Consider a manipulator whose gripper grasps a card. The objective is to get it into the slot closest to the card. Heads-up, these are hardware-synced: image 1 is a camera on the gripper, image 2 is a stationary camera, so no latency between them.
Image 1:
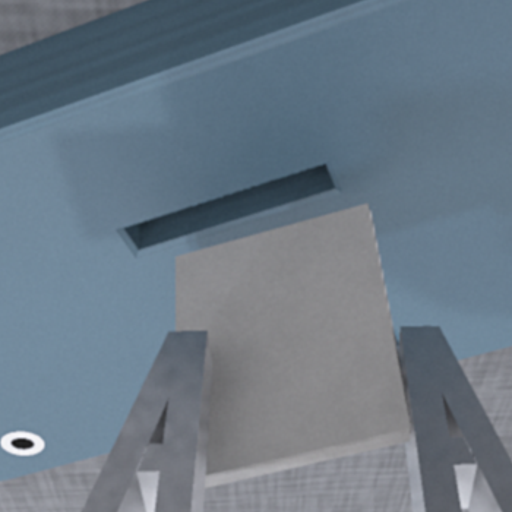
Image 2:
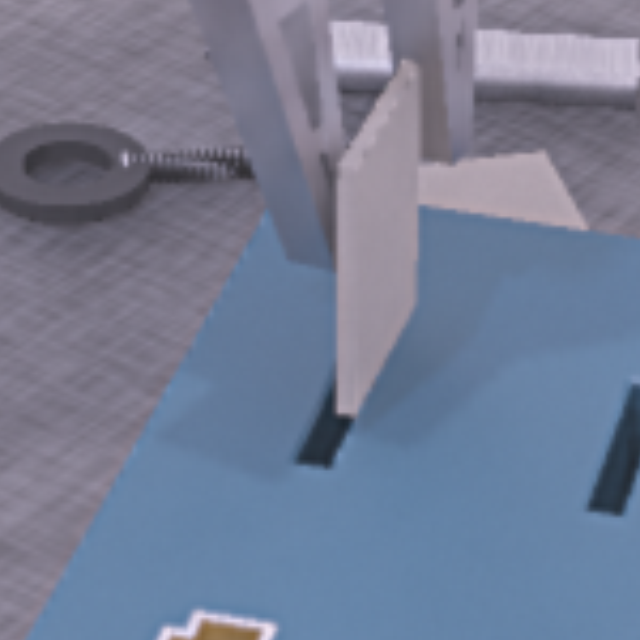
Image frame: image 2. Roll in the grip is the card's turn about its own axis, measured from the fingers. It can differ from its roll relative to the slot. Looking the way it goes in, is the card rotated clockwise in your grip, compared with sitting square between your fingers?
No
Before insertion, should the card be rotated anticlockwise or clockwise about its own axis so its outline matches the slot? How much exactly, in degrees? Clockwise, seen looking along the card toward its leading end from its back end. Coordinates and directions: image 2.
2 degrees anticlockwise
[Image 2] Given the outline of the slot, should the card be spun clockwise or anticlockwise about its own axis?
anticlockwise
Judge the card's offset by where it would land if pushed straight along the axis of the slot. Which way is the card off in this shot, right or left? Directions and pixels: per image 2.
It's off to the right.
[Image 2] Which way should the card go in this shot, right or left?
It should go left.
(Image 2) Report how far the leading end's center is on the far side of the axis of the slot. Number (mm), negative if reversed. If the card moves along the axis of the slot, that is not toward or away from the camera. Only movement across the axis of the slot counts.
3.6
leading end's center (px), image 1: (272, 235)
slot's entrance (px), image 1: (228, 212)
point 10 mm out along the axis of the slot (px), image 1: (231, 272)
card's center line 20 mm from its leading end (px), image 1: (284, 366)
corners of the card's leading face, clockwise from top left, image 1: (175, 255), (367, 202), (371, 214), (182, 266)
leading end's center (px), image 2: (377, 358)
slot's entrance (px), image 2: (342, 398)
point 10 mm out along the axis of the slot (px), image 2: (343, 324)
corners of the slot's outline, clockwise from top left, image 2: (355, 334), (389, 340), (329, 465), (293, 459)
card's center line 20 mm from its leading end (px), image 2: (379, 206)
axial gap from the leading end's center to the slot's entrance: 3.1 mm
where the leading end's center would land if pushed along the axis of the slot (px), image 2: (376, 381)
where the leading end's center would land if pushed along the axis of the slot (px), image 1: (270, 217)
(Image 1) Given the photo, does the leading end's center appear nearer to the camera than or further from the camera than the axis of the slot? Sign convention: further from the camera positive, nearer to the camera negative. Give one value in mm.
1.3
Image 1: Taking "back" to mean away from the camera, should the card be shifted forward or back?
forward
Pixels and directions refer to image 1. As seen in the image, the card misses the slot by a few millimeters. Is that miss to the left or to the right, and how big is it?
To the right, 5.0 mm
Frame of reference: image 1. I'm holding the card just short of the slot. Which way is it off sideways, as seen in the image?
Right.
